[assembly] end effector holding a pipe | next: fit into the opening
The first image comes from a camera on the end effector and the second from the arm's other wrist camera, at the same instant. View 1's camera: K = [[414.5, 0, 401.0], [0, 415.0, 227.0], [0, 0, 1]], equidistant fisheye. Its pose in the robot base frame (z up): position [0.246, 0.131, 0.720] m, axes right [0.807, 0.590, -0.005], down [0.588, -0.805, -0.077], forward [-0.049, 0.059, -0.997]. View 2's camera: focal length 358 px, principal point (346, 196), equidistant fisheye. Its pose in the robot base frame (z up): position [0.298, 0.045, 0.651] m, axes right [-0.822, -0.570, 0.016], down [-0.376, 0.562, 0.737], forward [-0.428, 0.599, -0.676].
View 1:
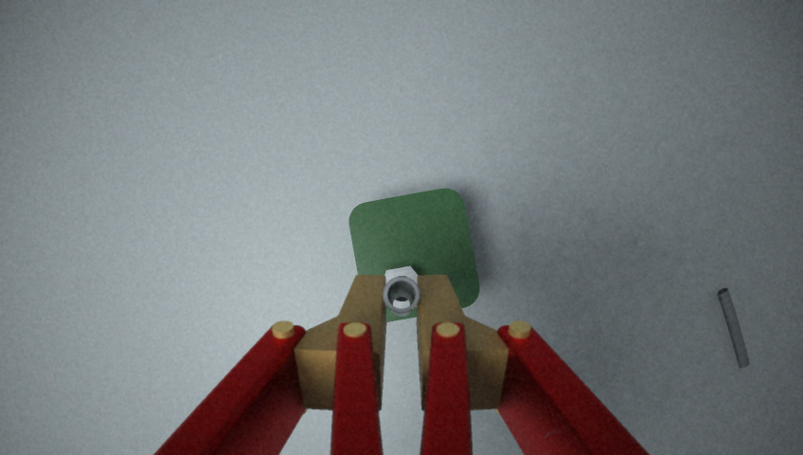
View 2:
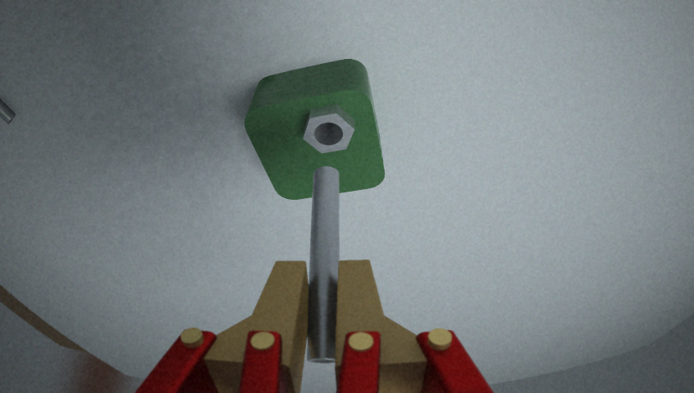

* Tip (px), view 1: (401, 305)
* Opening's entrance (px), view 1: (402, 288)
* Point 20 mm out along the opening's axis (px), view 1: (401, 292)
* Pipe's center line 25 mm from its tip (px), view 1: (401, 302)
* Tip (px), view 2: (326, 174)
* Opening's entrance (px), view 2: (328, 134)
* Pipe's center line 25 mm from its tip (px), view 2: (324, 241)
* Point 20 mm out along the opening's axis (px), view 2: (327, 168)
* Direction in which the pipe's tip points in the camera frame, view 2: [-0.01, -0.83, 0.56]
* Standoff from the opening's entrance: 0.0277 m
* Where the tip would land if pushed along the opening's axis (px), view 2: (328, 125)
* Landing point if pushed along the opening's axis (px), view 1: (401, 298)
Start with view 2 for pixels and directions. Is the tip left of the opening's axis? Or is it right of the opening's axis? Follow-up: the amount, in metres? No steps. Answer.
0.0003 m left
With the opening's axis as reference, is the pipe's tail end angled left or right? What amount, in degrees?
1° right
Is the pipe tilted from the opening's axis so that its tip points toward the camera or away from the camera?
Toward
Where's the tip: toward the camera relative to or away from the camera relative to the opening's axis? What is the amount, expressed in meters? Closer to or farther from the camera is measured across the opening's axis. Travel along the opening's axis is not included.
0.0043 m toward
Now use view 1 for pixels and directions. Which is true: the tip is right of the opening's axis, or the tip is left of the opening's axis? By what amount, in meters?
0.0001 m left
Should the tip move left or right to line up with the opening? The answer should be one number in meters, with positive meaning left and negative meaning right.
-0.0001
